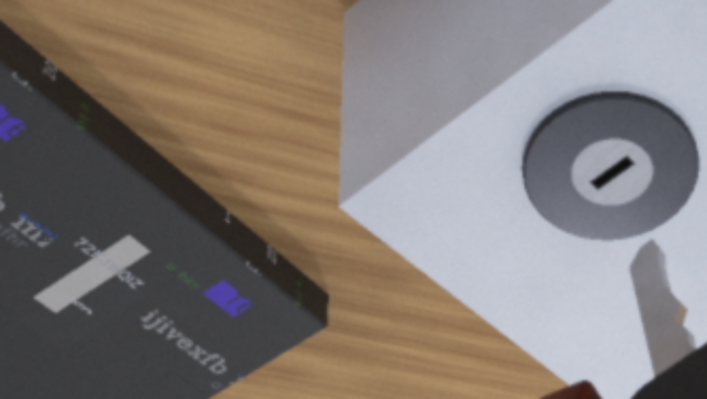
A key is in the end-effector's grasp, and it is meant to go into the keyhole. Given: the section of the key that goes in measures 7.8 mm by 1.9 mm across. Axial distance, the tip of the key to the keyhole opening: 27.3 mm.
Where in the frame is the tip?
[649, 246]
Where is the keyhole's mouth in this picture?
[612, 172]
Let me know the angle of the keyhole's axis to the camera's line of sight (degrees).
37
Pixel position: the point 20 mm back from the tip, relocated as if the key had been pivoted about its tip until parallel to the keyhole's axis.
[667, 331]
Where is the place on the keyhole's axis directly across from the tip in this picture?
[631, 275]
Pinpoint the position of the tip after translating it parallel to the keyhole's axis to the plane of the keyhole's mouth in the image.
[629, 144]
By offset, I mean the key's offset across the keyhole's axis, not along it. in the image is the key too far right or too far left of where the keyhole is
too far right
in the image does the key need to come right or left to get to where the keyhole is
left
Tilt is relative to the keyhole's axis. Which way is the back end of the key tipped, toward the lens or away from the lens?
Toward the lens
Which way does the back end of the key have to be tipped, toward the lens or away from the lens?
Away from the lens
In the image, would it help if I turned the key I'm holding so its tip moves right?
Yes
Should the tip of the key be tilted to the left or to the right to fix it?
The tip should be tilted to the right.
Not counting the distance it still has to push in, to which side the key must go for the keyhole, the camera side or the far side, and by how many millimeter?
To the far side, 5.1 mm.
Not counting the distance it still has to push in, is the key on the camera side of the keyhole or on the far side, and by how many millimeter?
On the camera side, 5.1 mm.
